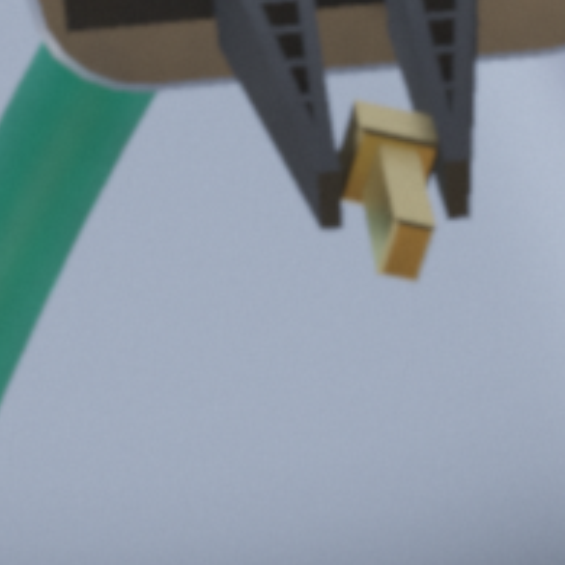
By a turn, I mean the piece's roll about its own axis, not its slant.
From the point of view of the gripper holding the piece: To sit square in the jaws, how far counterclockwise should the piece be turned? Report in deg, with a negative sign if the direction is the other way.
-19
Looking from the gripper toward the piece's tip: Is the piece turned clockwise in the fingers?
No
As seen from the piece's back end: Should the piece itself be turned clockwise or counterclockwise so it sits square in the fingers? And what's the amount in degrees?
Clockwise, 19°
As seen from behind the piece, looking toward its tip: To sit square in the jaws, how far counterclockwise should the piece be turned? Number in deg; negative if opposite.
-19
